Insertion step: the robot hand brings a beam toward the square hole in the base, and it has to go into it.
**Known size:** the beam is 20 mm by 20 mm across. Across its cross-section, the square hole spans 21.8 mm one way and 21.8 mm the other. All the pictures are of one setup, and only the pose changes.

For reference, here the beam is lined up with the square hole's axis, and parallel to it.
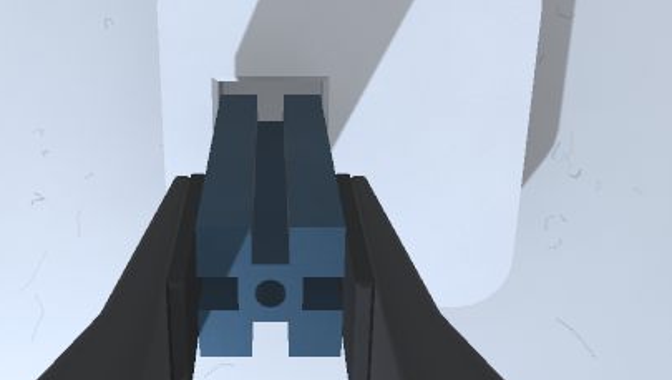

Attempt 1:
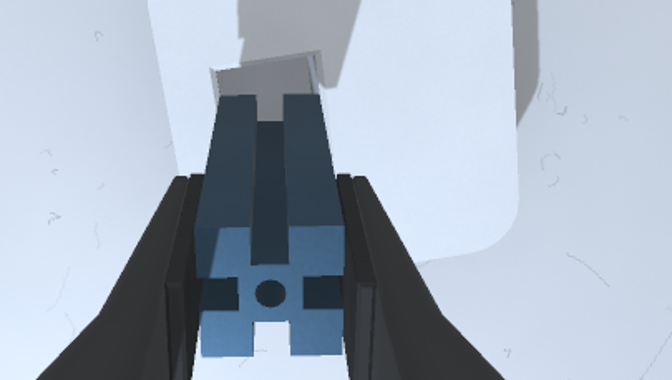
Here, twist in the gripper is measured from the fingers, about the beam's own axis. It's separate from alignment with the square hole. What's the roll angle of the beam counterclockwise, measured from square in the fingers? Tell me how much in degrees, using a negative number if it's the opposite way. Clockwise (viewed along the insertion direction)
1
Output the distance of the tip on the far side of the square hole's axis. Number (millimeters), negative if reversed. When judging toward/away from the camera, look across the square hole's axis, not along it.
2
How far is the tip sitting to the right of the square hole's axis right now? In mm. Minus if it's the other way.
-2
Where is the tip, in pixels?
(270, 141)
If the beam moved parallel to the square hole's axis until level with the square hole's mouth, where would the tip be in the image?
(264, 122)
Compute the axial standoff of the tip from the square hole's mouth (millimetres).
15 mm
